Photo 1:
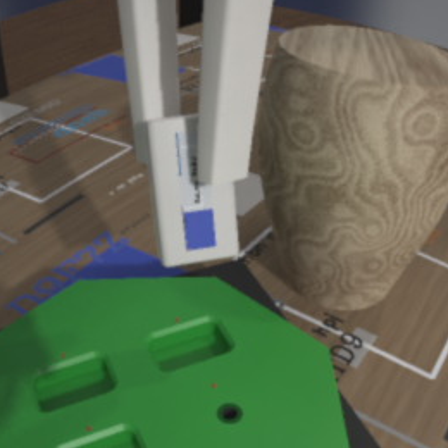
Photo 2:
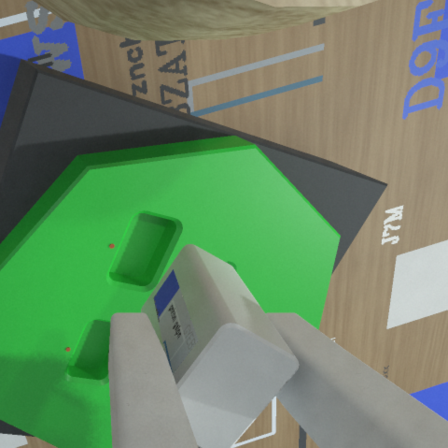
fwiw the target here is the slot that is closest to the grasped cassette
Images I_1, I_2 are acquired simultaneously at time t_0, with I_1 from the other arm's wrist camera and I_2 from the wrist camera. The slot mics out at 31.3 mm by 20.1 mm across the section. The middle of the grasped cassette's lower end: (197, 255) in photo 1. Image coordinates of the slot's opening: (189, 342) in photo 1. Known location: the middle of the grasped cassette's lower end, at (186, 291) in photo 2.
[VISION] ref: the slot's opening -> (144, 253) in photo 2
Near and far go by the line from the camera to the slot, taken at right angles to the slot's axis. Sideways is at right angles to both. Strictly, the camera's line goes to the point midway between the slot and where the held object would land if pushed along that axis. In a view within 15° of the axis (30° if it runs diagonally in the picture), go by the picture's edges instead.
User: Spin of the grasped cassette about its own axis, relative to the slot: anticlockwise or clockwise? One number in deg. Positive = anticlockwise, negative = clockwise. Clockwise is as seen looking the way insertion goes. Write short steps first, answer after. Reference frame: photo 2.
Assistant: Across its leading end, its midline runs from (162, 324) to (211, 256)
Matched to the slot, that would run from (168, 327) to (204, 252)
So it's rolled about 10° clockwise
=> -10
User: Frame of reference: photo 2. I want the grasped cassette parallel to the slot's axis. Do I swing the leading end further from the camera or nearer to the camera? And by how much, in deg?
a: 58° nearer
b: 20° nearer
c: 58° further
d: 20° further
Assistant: b
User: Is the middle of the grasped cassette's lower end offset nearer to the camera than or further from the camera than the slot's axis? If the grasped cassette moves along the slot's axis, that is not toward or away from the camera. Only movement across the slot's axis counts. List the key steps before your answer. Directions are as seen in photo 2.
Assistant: Photo 2: leading end at (186, 291), slot at (144, 253)
Photo 1: leading end at (197, 255), slot at (189, 342)
Let g be the gap along the axis, d the offset away from photo 2's camera, and s the offset to the right in photo 2
s ≈ 2.7 mm
In photo 2 it looks 17.2 mm out along the axis: 0.6 g + 0.8 d - 0.01 s = 17.2
In photo 1 it looks 32.6 mm out along the axis: 0.69 g - 0.71 d - 0.15 s = 32.6
Solving: g = 39.5 mm, d = -8.1 mm
=> nearer
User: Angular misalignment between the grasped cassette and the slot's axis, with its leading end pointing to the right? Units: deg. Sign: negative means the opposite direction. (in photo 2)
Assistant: 9
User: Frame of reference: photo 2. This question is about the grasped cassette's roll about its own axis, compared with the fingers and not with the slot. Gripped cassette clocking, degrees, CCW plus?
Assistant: -28°
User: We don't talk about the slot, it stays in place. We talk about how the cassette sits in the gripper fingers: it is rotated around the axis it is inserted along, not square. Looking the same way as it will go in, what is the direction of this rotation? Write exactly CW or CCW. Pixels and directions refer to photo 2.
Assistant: CW
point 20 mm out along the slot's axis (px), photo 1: (188, 307)
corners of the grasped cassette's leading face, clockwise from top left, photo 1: (159, 256), (227, 245), (238, 255), (165, 267)
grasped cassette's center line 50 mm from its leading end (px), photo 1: (185, 123)
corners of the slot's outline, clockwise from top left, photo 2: (137, 212), (181, 224), (150, 290), (107, 281)
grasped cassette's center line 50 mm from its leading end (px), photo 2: (221, 386)
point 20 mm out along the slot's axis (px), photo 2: (165, 279)
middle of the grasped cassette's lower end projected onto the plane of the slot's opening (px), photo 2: (138, 235)
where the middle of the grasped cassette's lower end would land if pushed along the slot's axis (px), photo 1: (199, 329)
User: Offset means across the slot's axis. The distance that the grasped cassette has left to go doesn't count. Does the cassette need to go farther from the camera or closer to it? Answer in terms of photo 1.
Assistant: Closer to the camera, by 7.5 mm.
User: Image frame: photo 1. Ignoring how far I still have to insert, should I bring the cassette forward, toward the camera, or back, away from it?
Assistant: I should bring it forward.
